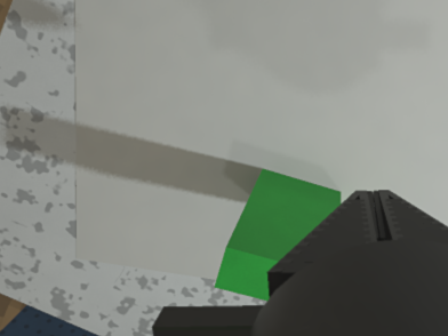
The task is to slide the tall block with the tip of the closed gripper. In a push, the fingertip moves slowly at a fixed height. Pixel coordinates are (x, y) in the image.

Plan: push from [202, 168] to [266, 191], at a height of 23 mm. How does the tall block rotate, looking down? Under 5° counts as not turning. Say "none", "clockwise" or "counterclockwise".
clockwise
